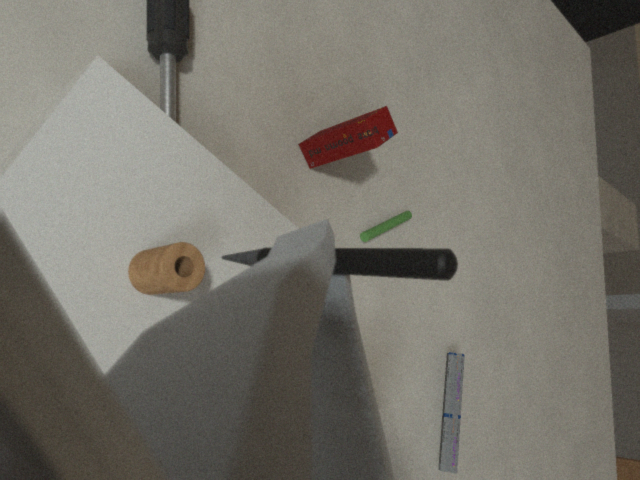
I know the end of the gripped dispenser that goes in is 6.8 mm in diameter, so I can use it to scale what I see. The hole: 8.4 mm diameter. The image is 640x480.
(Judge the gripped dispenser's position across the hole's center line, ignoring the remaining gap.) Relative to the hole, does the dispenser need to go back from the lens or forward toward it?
Forward toward the lens, 2.4 mm.
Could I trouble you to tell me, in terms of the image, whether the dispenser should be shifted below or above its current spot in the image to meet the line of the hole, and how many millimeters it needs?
Below, 1.1 mm
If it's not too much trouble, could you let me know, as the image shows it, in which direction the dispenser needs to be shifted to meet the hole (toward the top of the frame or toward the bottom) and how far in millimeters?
Toward the bottom of the frame, 1.1 mm
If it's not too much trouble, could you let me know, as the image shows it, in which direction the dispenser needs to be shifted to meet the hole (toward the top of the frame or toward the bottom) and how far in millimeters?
Toward the bottom of the frame, 1.1 mm
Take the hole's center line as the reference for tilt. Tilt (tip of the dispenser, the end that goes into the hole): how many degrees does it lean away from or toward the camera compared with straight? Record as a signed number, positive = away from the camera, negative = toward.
3°
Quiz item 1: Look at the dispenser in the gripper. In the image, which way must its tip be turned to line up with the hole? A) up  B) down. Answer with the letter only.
B
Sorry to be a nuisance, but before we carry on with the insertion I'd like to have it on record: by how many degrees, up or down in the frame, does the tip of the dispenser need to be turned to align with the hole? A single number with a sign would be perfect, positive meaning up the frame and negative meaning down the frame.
-6°
